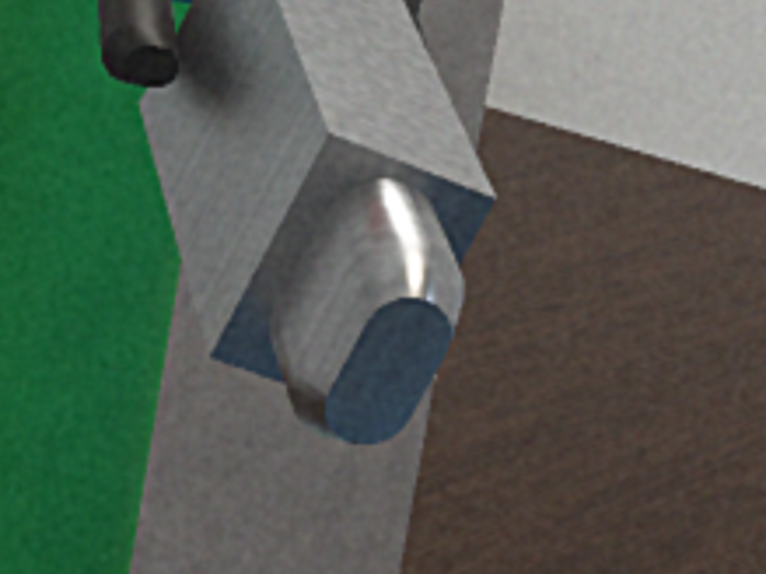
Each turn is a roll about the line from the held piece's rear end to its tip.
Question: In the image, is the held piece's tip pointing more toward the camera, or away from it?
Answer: toward
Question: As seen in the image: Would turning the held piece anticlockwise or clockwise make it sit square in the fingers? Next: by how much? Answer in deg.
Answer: anticlockwise, 16 degrees
